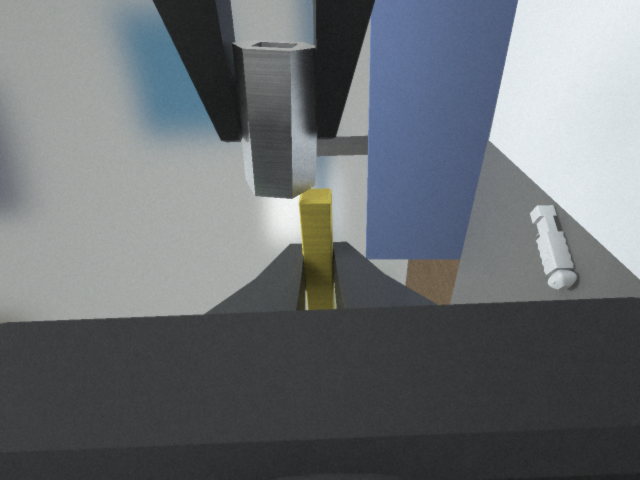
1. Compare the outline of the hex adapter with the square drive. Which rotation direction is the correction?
Counterclockwise

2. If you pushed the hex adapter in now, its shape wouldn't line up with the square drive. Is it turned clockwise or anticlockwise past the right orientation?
It's turned clockwise past it.

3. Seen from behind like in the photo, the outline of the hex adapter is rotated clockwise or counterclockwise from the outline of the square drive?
clockwise

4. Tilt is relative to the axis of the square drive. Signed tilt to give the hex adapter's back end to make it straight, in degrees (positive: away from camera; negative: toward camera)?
+3°

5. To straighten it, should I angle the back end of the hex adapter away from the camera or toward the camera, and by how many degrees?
Away from the camera, 3 degrees

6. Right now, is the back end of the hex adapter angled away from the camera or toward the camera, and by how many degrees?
Toward the camera, 3 degrees

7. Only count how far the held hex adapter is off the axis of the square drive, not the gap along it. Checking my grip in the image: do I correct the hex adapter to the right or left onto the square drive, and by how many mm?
Right, 10.3 mm

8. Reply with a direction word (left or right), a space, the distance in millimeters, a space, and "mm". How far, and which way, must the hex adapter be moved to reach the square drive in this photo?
right 10.3 mm

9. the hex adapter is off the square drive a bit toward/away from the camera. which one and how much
away, 5.7 mm

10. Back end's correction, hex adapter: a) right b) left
b
